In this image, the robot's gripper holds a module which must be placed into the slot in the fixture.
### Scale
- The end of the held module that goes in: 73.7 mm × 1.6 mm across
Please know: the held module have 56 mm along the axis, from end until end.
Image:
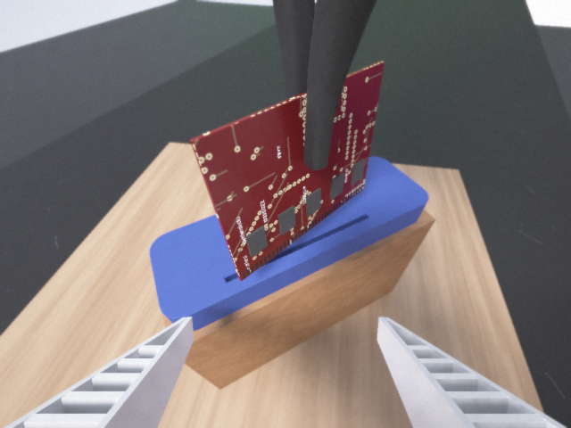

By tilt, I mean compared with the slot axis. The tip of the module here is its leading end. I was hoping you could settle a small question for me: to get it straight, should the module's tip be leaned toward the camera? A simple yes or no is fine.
No
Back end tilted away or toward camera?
away
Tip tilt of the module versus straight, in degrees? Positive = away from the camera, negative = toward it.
-5°
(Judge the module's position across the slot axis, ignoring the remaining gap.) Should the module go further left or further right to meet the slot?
left
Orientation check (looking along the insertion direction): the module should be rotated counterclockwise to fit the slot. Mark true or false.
False
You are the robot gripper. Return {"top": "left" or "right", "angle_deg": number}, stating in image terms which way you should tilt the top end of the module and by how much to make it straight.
{"top": "right", "angle_deg": 3}
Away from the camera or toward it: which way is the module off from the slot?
away
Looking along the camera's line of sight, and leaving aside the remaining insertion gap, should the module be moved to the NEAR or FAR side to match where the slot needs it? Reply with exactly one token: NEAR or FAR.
NEAR
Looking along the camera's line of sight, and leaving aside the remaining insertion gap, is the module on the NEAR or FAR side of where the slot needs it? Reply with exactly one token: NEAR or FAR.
FAR
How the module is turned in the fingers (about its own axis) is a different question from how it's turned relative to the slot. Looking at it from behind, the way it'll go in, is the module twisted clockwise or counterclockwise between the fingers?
counterclockwise
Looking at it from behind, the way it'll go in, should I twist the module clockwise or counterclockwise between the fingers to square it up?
clockwise
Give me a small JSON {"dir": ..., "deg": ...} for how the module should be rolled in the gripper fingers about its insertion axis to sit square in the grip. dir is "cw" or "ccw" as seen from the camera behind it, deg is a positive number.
{"dir": "cw", "deg": 15}
